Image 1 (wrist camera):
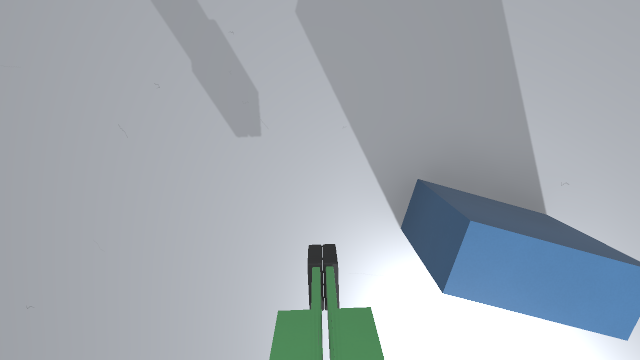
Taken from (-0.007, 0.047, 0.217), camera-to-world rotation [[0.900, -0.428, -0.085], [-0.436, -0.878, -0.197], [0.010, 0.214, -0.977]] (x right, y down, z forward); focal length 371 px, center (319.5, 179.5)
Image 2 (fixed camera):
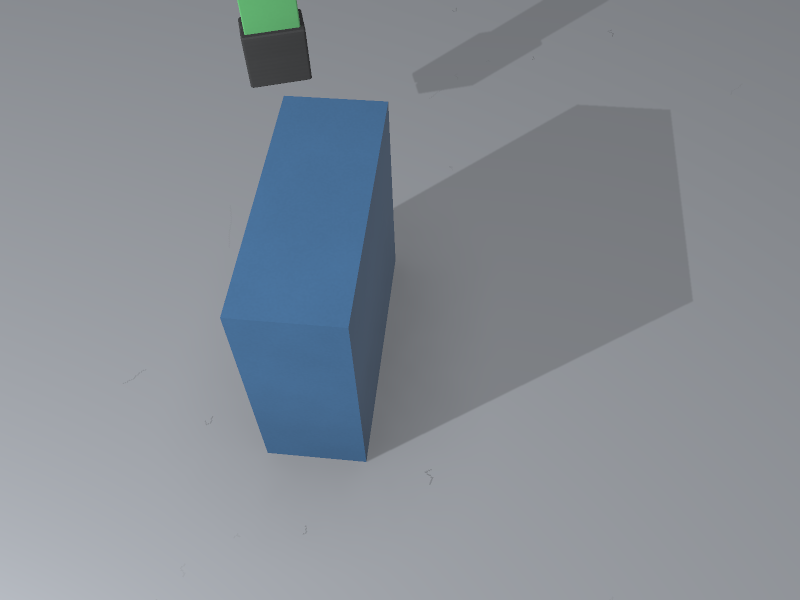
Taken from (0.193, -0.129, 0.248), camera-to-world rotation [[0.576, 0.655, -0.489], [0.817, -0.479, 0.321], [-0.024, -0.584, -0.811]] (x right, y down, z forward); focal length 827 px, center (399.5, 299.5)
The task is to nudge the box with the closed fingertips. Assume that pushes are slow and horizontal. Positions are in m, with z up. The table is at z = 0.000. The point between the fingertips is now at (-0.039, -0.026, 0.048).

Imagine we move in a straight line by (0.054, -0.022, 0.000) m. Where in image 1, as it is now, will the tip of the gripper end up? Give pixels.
(441, 258)

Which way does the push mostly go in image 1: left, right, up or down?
right

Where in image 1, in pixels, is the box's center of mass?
(504, 246)

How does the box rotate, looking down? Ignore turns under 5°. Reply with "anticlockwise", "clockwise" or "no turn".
no turn
